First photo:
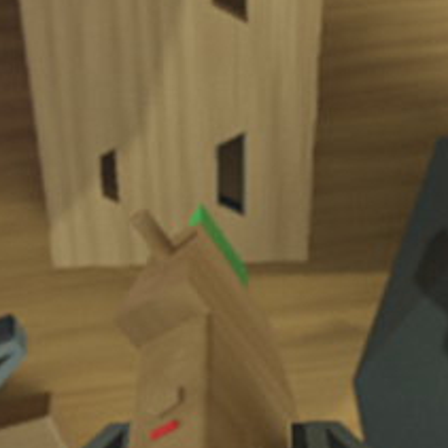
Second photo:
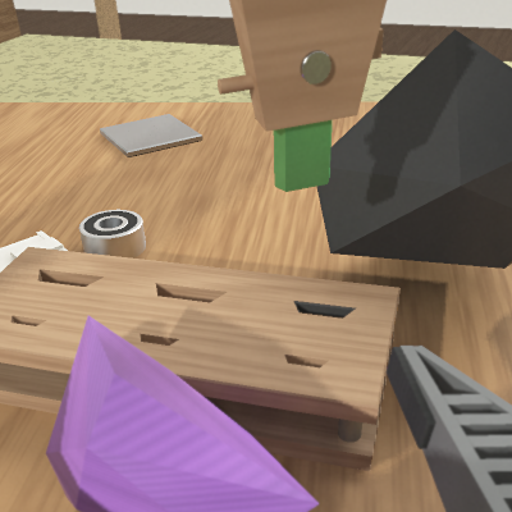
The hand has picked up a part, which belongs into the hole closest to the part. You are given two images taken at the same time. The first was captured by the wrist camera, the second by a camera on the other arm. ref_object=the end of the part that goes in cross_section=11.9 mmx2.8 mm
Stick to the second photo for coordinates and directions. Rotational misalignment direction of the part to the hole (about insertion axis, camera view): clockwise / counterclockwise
counterclockwise

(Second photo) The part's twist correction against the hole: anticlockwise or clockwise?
The twist correction is clockwise.

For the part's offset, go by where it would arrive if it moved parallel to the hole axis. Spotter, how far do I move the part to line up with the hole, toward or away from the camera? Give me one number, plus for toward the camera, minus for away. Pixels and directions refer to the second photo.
-3.9 mm

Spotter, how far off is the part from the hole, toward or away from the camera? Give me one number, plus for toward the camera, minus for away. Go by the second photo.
+3.9 mm

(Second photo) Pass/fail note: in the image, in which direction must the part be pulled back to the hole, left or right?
Right

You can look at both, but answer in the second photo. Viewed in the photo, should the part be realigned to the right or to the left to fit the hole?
Right

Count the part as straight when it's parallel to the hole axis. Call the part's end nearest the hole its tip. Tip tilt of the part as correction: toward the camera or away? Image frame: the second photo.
As correction, the tip should be tilted 4° toward the camera.

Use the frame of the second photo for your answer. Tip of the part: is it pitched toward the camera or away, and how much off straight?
Away, 4°

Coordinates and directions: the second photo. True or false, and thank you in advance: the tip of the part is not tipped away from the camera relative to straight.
False
